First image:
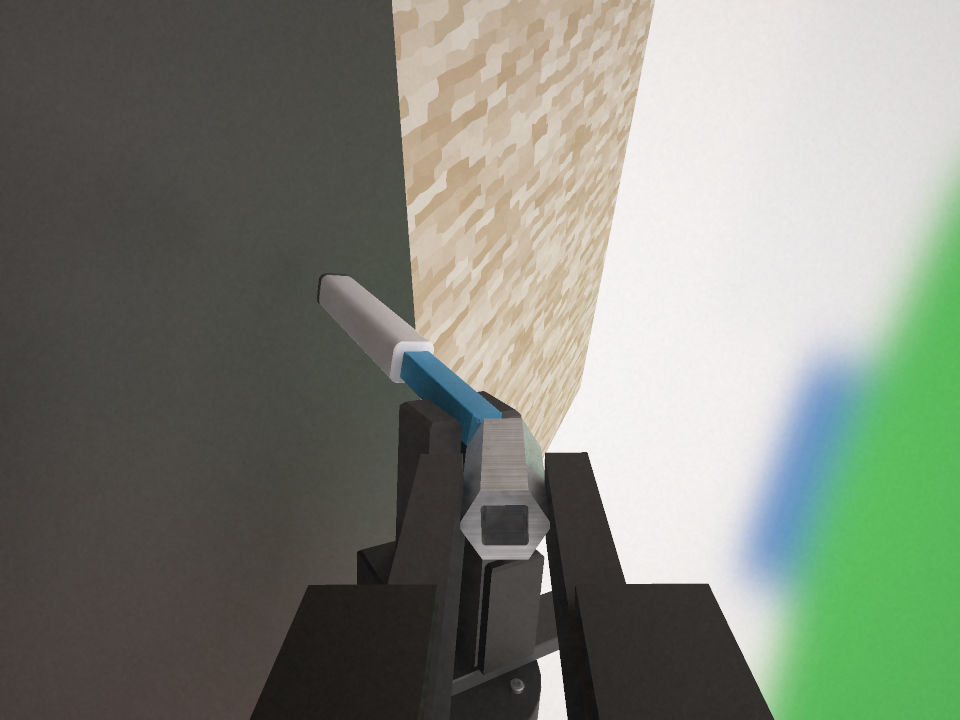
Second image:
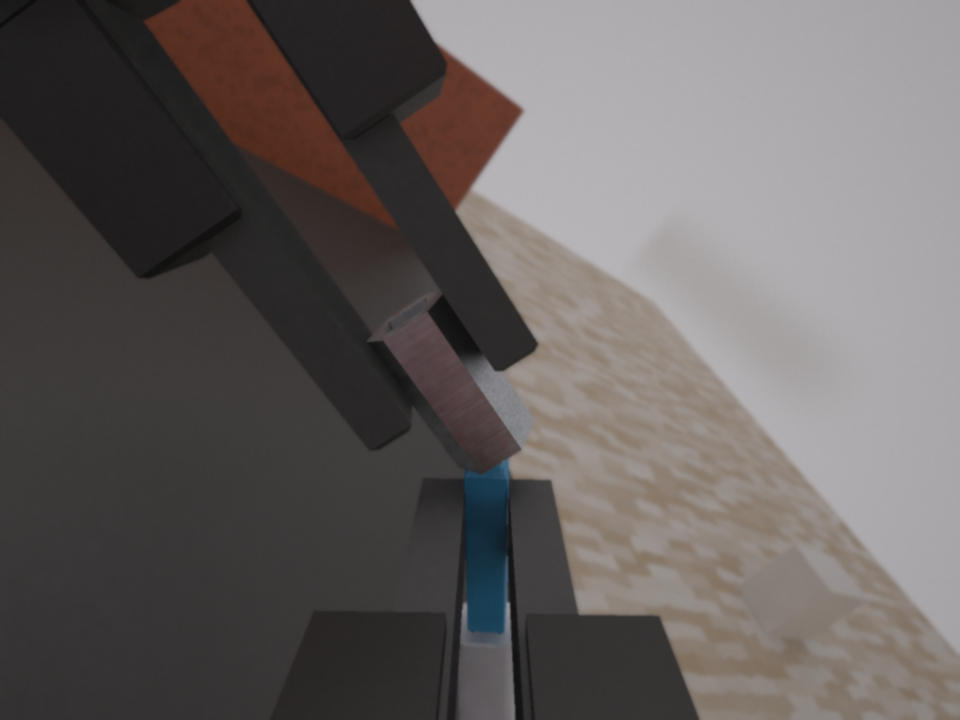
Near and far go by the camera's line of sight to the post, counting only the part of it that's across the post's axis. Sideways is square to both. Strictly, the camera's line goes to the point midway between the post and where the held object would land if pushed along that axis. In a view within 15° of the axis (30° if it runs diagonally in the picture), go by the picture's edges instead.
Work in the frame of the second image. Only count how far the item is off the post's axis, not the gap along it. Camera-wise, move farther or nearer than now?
Farther
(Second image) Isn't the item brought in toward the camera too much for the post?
Yes
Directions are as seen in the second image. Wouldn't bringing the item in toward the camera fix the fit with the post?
No
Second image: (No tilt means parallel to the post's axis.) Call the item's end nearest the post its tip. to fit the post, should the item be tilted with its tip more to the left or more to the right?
left
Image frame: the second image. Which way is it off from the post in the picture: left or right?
Right
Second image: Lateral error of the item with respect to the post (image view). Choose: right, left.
Right
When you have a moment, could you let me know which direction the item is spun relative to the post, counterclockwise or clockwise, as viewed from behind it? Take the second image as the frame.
Counterclockwise
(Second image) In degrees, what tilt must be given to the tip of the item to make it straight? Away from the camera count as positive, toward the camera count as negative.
+2°
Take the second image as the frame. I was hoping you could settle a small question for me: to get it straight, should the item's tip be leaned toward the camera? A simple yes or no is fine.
No
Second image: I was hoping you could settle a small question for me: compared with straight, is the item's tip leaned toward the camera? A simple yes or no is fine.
Yes
